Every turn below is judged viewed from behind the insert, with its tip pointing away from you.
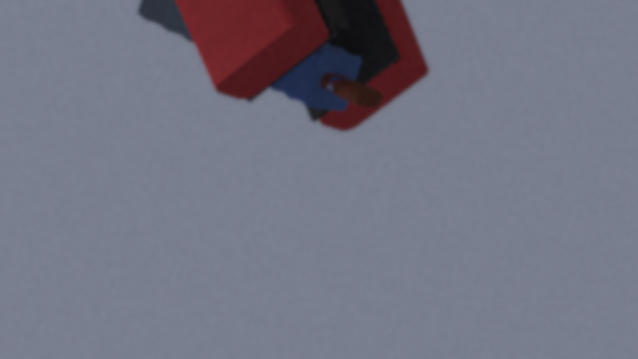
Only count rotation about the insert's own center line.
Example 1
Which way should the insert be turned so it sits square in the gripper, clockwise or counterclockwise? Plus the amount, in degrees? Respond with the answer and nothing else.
counterclockwise, 8°
